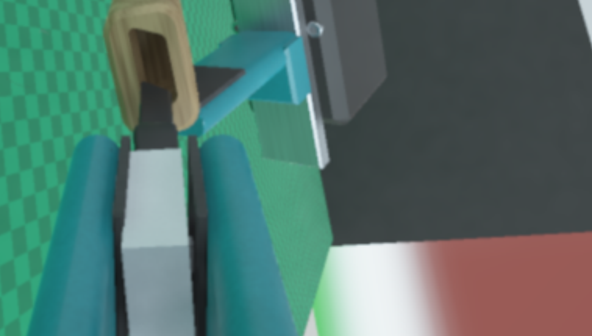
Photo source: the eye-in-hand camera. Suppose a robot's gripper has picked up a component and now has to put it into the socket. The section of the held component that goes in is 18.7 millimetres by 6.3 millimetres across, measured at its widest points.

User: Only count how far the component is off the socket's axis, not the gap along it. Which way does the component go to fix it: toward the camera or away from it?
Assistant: Toward the camera, 10.2 mm.
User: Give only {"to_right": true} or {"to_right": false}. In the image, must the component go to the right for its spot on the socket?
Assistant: {"to_right": false}
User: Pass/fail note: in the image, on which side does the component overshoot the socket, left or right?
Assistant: Right
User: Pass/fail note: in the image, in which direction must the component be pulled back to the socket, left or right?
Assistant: Left
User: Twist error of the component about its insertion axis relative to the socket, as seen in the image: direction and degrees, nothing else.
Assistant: clockwise 7°
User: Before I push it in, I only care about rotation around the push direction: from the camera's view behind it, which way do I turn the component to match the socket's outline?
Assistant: Counterclockwise
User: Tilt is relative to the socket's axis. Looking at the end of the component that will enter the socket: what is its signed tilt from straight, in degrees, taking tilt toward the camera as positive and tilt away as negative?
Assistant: 2°
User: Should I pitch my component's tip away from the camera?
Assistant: Yes.
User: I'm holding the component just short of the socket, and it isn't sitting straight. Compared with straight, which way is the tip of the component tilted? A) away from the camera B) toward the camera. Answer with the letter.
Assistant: B
